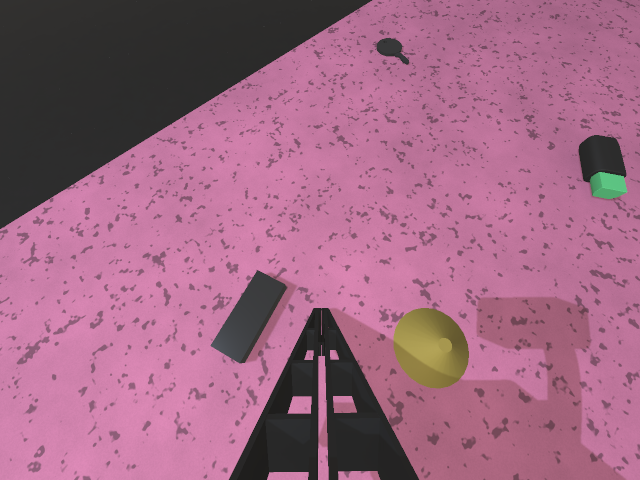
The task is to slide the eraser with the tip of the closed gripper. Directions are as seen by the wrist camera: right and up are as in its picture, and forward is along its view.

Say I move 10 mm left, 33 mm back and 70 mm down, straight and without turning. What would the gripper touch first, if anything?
Nothing
